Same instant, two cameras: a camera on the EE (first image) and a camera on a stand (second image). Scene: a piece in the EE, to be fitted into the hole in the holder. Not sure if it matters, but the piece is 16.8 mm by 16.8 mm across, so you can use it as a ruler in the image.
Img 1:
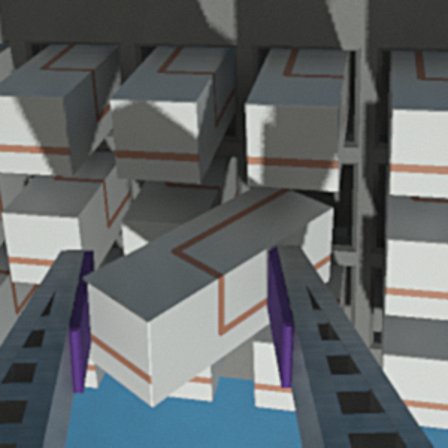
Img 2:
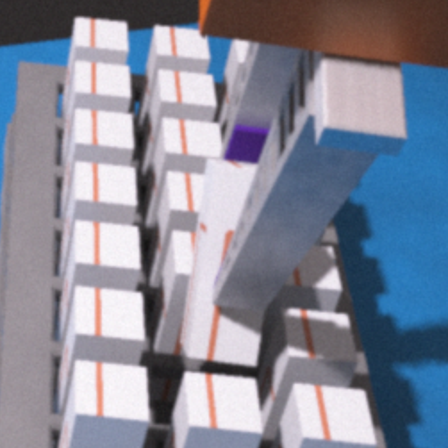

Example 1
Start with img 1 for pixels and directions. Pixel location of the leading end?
(298, 229)

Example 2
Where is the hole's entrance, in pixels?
(306, 205)

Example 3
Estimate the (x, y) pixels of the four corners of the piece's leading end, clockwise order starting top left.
(267, 179), (333, 207), (329, 280), (266, 248)

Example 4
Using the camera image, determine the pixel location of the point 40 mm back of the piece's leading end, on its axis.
(154, 317)

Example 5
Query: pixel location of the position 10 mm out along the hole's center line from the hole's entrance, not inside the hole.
(301, 227)

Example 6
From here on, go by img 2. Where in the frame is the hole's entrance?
(193, 395)

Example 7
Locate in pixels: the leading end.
(216, 354)

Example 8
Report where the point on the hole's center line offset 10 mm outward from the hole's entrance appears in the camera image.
(201, 369)

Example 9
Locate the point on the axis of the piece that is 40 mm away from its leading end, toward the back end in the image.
(240, 198)

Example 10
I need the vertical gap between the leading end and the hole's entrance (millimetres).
16 mm

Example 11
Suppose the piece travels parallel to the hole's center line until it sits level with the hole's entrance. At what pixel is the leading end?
(204, 396)

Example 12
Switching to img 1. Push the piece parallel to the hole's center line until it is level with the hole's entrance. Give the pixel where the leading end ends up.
(305, 193)

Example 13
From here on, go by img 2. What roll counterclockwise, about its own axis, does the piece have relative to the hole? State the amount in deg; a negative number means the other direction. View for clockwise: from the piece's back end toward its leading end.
-3

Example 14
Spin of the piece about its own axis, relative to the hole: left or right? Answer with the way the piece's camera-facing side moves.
left

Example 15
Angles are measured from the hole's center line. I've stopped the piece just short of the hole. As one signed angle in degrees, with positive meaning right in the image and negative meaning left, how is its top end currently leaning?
-8°

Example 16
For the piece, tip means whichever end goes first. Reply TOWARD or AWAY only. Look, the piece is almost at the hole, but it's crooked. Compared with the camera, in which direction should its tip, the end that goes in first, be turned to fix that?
AWAY

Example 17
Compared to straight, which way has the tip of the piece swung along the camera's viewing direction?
Toward the camera
